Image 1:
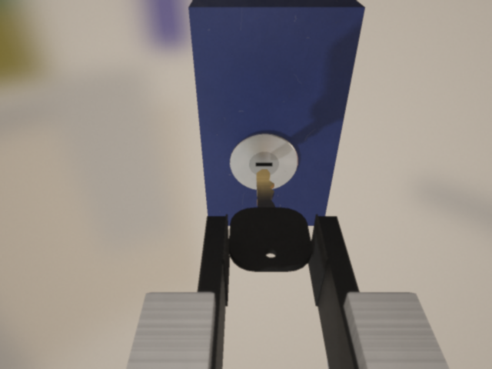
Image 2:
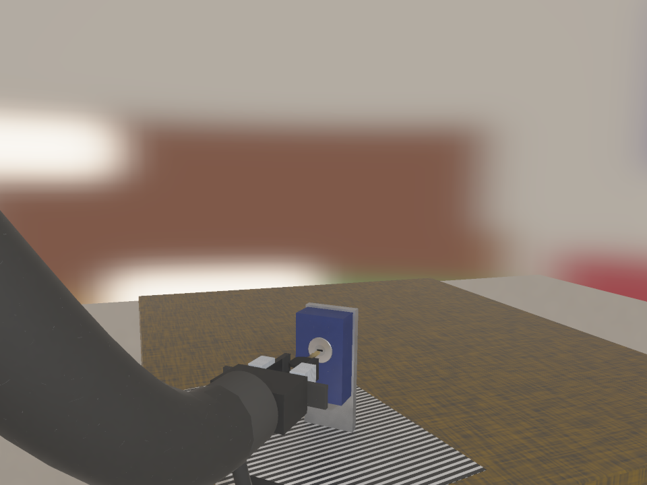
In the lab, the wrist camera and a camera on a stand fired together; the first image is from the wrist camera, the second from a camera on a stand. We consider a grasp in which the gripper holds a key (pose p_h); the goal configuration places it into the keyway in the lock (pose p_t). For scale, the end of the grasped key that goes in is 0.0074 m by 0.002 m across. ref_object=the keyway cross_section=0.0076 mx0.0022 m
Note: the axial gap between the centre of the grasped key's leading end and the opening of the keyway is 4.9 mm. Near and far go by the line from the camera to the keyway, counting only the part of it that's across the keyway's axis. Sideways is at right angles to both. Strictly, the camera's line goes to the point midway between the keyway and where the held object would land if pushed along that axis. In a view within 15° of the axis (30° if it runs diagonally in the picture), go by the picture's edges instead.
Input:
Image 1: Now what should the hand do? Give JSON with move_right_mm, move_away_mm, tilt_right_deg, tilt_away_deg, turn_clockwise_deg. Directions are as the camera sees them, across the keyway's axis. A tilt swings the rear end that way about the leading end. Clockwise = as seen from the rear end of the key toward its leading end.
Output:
{"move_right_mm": 0.0, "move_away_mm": 0.0, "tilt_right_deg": 0, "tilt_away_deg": 0, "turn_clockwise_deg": 0}
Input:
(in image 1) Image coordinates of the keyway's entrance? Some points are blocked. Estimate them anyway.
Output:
(264, 164)
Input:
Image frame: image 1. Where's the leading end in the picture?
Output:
(264, 170)
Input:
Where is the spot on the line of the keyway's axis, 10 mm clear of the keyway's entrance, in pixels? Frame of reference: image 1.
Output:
(264, 177)
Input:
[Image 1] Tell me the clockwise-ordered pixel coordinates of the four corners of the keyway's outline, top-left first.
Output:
(255, 162), (272, 162), (272, 166), (255, 166)
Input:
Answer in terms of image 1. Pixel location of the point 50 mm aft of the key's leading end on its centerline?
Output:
(271, 260)
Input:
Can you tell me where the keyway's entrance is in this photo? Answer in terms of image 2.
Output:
(319, 350)
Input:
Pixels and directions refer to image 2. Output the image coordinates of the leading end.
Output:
(318, 351)
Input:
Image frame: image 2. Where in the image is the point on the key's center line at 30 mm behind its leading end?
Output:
(307, 360)
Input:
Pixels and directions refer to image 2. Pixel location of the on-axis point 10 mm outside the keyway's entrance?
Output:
(316, 352)
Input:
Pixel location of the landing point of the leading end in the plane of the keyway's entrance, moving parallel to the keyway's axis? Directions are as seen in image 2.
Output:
(319, 350)
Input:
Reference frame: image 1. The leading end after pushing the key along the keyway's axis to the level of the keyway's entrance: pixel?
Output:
(264, 164)
